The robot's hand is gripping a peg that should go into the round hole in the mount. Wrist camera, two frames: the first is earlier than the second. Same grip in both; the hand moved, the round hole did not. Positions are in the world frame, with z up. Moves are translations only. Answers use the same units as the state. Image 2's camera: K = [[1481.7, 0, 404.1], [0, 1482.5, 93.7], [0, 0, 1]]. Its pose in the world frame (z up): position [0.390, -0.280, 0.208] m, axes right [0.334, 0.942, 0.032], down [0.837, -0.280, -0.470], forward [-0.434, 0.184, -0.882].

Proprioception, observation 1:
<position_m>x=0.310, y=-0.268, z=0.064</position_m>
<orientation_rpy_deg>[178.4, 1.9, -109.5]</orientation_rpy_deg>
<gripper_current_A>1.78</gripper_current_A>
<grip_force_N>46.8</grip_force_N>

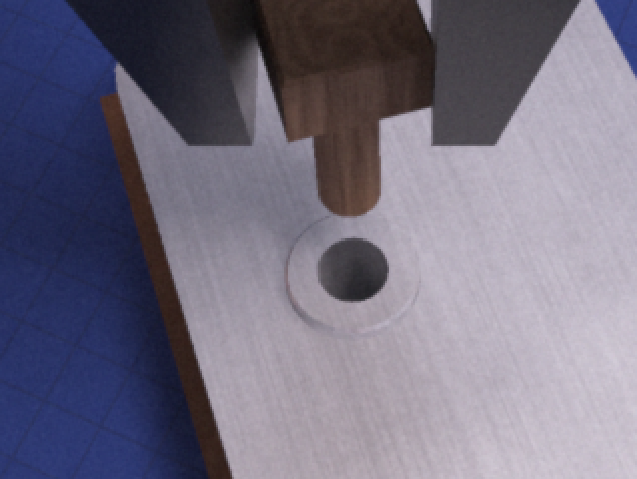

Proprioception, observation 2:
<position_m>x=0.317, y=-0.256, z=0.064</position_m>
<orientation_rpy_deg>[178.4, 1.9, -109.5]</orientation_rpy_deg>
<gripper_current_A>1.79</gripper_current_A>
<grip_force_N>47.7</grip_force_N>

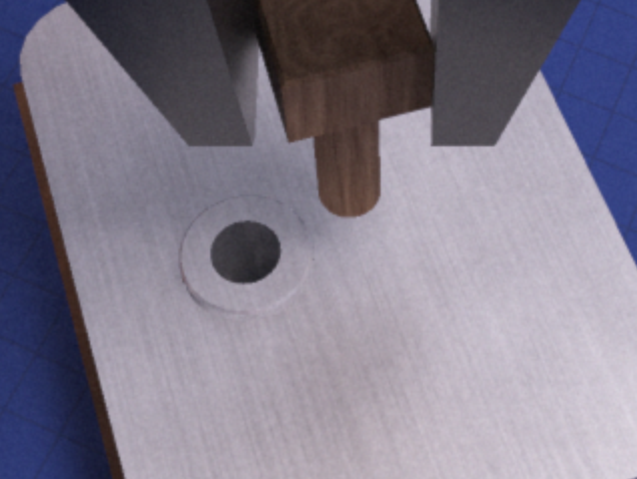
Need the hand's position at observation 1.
x=0.310, y=-0.268, z=0.064
